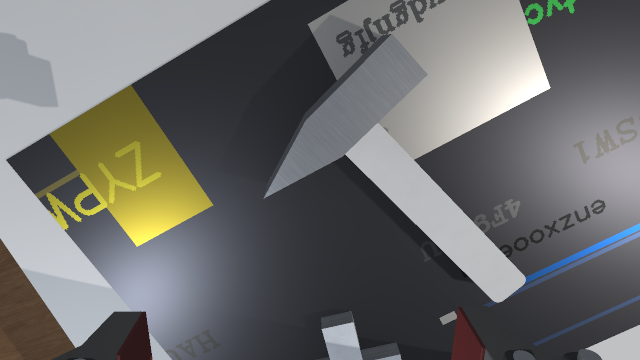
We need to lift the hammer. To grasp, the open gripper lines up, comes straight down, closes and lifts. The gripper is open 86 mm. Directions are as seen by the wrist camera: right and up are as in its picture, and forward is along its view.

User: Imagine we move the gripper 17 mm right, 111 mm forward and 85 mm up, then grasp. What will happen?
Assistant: The fingers miss it, and close on air.

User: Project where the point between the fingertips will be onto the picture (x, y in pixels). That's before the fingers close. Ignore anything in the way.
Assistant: [342, 111]

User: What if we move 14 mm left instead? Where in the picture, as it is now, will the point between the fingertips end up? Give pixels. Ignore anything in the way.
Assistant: [256, 343]

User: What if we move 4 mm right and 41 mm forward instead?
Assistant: [317, 301]

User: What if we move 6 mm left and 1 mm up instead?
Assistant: [283, 339]
